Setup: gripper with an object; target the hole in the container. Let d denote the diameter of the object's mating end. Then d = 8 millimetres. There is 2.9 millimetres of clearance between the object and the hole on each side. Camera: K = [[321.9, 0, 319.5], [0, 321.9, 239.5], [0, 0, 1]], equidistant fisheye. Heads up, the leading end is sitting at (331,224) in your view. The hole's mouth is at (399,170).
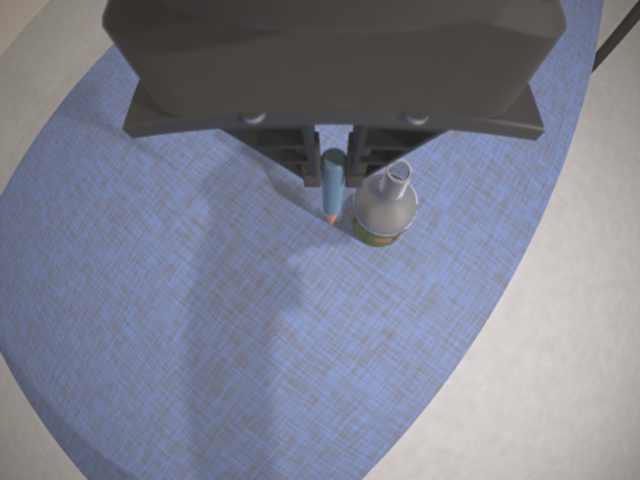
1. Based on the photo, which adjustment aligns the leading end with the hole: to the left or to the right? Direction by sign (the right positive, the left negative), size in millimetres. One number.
33.3
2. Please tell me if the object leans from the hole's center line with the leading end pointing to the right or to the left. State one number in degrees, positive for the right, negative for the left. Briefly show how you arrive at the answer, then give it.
Leading end at (331,224)
50 mm back along its center line: (332,196)
If it were straight, that would be at (328,196)
The difference has a component of 4.0 px to the right
At about 2.23 px/mm, that's 4.0 / 2.23 = 1.8 mm
Its upper end leans asin(1.8 / 50) = 2° that way, so its leading end points to the left
So: -2
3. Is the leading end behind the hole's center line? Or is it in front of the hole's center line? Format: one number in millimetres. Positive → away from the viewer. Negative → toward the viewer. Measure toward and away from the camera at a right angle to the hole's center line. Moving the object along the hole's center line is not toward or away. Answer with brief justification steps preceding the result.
Leading end at (331,224), hole at (399,170)
Gap along the axis ≈ 1.4 mm
Pushed straight in, it lands at (331,224)
Its miss has a component of 69.5 px toward the viewer
Scale that way ≈ 1.53 px/mm
Offset = 69.5 / 1.53 = 45.4 mm
So: -45.4
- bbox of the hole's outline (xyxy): [389, 160, 410, 180]
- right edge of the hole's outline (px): (409,173)
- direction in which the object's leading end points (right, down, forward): [0.02, 0.20, 0.98]
